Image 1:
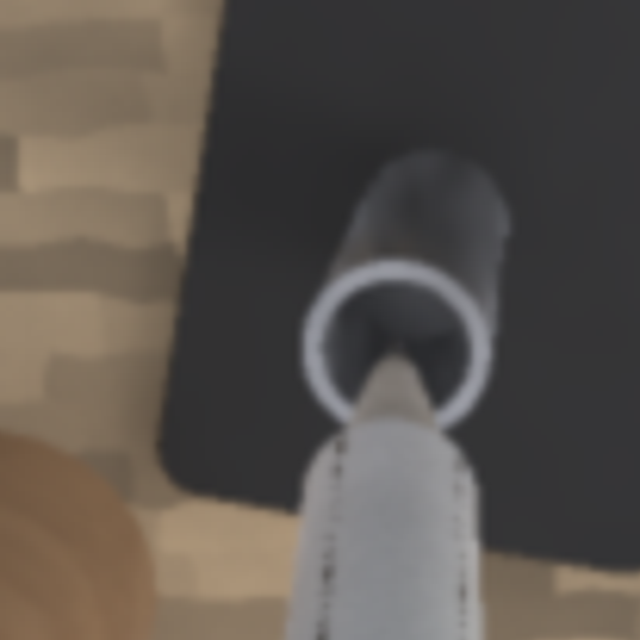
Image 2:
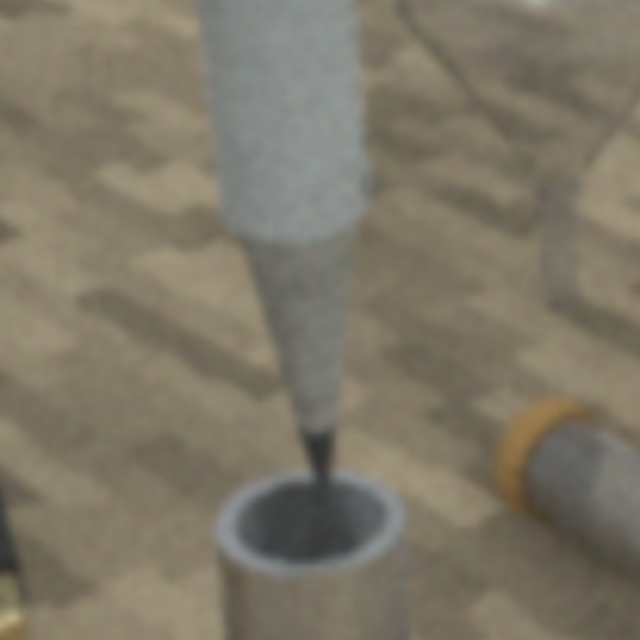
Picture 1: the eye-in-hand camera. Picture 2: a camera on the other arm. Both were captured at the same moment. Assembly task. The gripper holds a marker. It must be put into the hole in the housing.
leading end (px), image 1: (396, 345)
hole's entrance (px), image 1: (396, 351)
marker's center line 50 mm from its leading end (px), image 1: (387, 562)
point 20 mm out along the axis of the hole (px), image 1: (380, 409)
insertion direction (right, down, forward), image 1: [0.00, -0.27, 0.96]
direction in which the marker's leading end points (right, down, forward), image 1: [-0.07, -0.35, 0.93]
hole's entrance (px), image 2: (310, 520)
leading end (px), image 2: (323, 486)
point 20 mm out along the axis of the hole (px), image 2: (300, 361)
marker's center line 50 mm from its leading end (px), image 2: (284, 94)
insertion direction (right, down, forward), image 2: [0.00, 0.92, 0.38]
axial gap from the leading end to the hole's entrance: 4 mm
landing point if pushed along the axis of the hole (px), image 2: (325, 514)
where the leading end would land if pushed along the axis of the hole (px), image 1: (398, 335)
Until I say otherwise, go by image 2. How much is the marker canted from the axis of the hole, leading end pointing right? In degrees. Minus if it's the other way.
2
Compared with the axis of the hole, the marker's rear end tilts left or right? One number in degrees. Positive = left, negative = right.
2
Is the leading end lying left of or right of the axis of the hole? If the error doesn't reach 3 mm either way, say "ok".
ok
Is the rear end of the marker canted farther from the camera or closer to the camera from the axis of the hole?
closer
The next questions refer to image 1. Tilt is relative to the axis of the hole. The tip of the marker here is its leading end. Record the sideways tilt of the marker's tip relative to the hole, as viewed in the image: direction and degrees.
Left, 5°
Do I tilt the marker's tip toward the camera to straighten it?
No.
